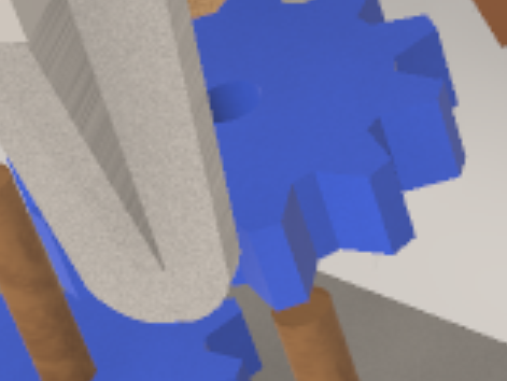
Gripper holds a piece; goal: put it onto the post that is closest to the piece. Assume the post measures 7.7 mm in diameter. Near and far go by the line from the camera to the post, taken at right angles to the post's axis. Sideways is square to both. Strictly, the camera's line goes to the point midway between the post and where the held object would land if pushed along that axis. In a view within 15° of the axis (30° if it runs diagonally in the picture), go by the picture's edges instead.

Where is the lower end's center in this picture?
[256, 177]
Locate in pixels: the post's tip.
[301, 306]
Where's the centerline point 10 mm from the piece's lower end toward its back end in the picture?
[233, 114]
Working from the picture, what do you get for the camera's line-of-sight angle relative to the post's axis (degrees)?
51°
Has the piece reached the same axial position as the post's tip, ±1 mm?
no
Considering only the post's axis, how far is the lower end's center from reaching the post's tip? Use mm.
21.6 mm
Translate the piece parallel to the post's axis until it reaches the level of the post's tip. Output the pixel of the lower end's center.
[301, 306]
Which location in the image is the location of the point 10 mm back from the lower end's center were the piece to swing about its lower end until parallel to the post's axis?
[233, 114]
